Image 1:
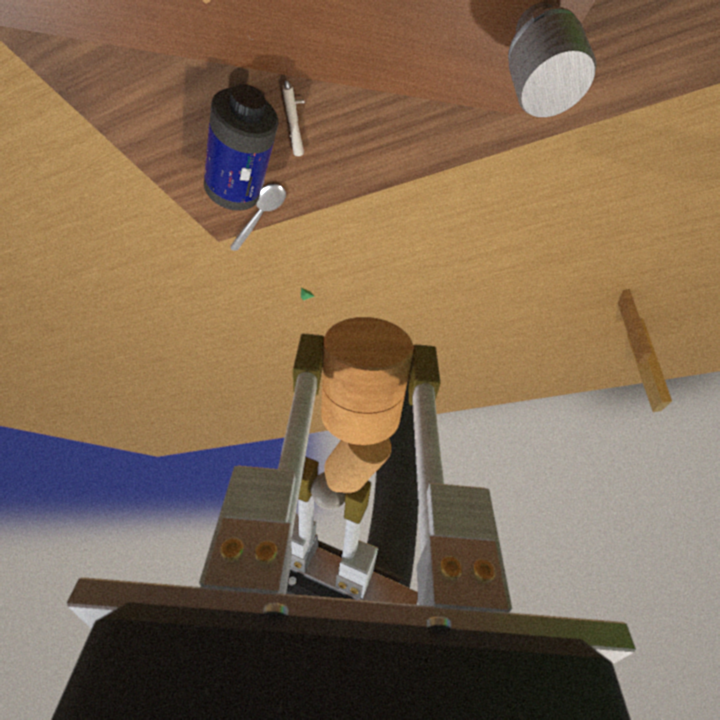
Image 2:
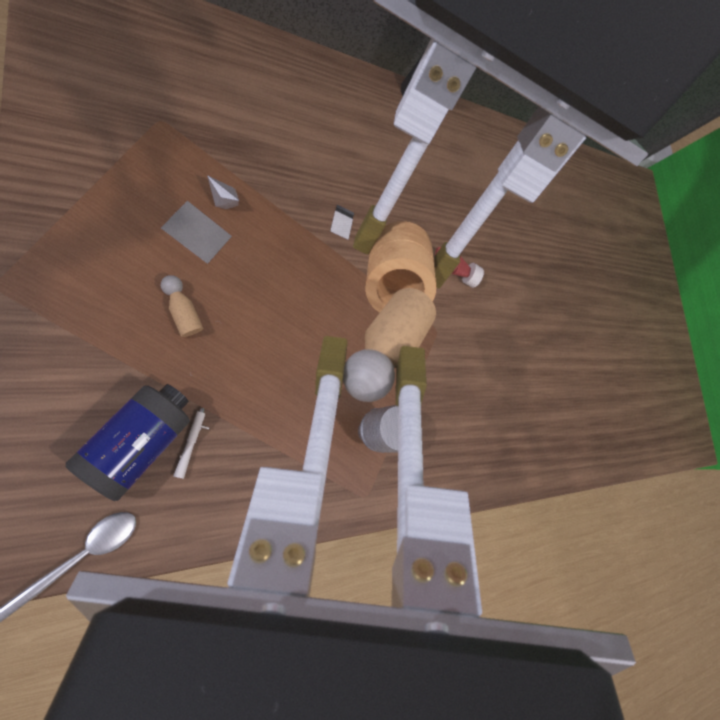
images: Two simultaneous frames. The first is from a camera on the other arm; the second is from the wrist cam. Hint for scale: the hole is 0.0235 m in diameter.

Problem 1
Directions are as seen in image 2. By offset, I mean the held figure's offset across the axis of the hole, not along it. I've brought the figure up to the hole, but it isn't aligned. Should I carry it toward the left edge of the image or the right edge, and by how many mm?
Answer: The left edge, 6 mm

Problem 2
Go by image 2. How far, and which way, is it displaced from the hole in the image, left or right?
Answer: 6 mm right

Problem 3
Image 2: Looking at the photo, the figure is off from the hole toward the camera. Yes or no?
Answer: No

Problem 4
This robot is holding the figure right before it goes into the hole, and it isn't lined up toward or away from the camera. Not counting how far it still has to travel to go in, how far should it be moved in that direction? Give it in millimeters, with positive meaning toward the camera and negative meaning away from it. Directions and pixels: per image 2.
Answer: +1 mm

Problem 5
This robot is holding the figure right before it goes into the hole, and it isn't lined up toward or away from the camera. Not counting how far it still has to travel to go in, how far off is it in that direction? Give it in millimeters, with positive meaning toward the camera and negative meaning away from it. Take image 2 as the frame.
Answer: -1 mm

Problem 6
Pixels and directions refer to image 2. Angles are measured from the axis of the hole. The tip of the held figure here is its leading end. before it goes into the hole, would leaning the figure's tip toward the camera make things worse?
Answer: no

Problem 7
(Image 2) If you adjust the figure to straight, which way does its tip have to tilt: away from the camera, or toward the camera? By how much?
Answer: Toward the camera, 4.3 degrees

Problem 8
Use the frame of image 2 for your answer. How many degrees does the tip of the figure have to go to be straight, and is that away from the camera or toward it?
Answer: 4.3°, toward the camera

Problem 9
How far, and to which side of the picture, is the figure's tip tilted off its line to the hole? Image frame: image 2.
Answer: 20.1° to the right

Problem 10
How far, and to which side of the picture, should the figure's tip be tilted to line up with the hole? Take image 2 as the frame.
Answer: 20.1° to the left

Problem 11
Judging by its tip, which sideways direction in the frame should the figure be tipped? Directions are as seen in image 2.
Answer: Left
